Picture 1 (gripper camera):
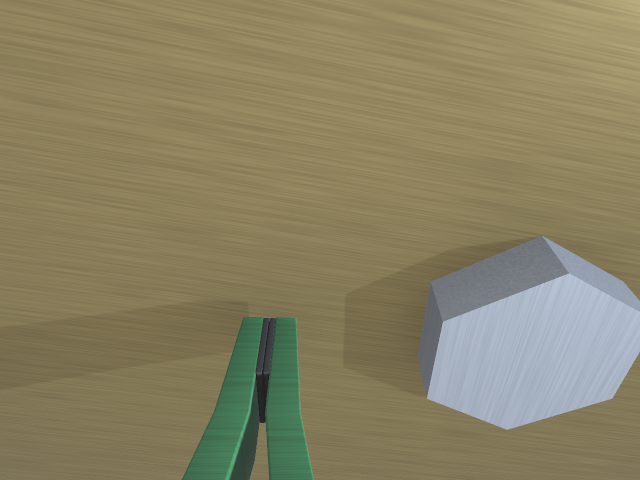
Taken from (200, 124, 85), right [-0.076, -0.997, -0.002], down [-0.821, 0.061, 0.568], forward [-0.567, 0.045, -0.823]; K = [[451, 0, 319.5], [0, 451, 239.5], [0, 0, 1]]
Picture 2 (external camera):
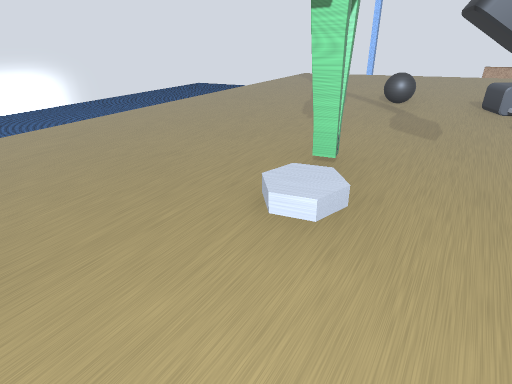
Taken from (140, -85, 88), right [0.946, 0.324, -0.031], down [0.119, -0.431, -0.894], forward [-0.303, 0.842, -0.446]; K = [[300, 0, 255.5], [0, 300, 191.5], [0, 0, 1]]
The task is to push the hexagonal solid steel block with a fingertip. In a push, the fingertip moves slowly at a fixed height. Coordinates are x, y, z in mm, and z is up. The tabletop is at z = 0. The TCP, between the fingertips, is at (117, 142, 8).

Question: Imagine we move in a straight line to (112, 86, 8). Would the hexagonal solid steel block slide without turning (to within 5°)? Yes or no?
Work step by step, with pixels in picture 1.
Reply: The push goes from (271, 343) to (500, 345).
In picture 1, it goes mostly right.
The center of mass is at (523, 341). Projected to the push's height, it's at (525, 345).
The push's line passes through the center of mass.
Pushing right, through the center of mass, slides it with almost no turn.
Answer: Yes
